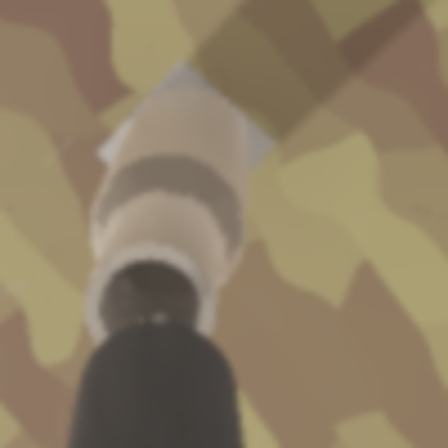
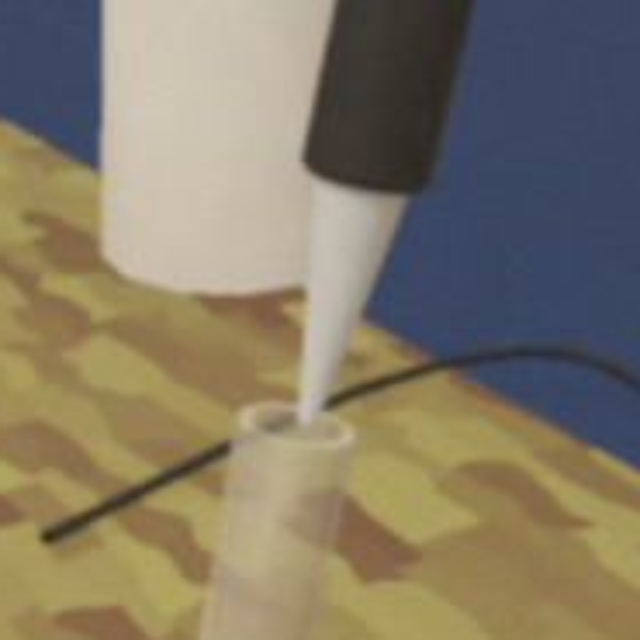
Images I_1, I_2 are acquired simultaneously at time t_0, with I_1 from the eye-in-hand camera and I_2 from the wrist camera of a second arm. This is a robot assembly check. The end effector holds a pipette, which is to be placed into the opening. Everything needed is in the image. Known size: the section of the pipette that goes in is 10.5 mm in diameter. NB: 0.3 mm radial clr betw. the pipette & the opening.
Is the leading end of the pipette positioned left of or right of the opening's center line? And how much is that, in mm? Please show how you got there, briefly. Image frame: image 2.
Leading end at [307, 421], opening at [296, 425]
Gap along the axis ≈ 1.2 mm
Pushed straight in, it lands at [306, 430]
Its miss has a component of 10.3 px right
Scale that way ≈ 8.53 px/mm
Offset = 10.3 / 8.53 = 1.2 mm
=> Right, 1.2 mm
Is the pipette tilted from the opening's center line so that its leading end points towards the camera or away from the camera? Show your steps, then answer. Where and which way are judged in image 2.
Leading end at [307, 421]
30 mm back along its center line: [365, 171]
If it were straight, that would be at [353, 171]
The difference has a component of 1.4 px away from the camera
At about 1.74 px/mm, that's 1.4 / 1.74 = 0.8 mm
Its tail end leans asin(0.8 / 30) = 2° that way, so its leading end points towards the camera
=> Towards
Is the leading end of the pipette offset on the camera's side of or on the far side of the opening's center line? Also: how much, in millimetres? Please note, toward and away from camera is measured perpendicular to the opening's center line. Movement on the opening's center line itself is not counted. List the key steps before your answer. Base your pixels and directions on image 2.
Image 2: leading end at [307, 421], opening at [296, 425]
Image 1: leading end at [159, 324], opening at [150, 308]
Let g be the gap along the axis, d the offset away from image 2's camera, and s the offset to the right in image 2
s ≈ 1.2 mm
In image 2 it looks 0.7 mm out along the axis: 0.94 g + 0.34 d = 0.7
In image 1 it looks 1.4 mm out along the axis: 0.24 g - 0.96 d - 0.13 s = 1.4
Solving: g = 1.2 mm, d = -1.3 mm
=> Camera's side, 1.3 mm
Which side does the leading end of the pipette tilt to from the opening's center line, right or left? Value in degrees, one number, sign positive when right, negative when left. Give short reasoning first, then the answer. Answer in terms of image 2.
Leading end at [307, 421]
30 mm back along its center line: [365, 171]
If it were straight, that would be at [353, 171]
The difference has a component of 11.5 px right
At about 9.08 px/mm, that's 11.5 / 9.08 = 1.3 mm
Its tail end leans asin(1.3 / 30) = 2° that way, so its leading end points left
=> -2
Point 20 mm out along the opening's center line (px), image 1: [138, 357]
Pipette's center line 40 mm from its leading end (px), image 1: [157, 428]
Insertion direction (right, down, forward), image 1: [0.01, -0.17, 0.99]
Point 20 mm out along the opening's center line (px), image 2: [325, 263]
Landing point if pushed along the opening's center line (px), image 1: [160, 321]
